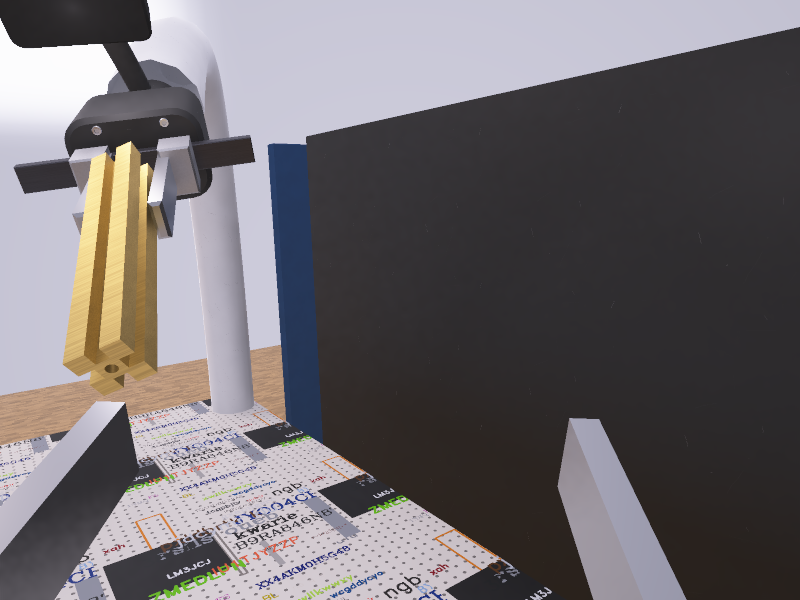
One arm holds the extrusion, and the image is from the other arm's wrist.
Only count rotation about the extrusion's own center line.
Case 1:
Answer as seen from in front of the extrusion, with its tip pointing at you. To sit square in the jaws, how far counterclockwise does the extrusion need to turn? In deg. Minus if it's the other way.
-18
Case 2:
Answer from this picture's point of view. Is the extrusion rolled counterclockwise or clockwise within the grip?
counterclockwise
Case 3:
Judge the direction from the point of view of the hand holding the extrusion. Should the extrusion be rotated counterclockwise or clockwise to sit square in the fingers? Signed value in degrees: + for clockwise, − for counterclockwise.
-18
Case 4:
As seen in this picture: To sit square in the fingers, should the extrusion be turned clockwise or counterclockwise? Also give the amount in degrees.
18 degrees clockwise
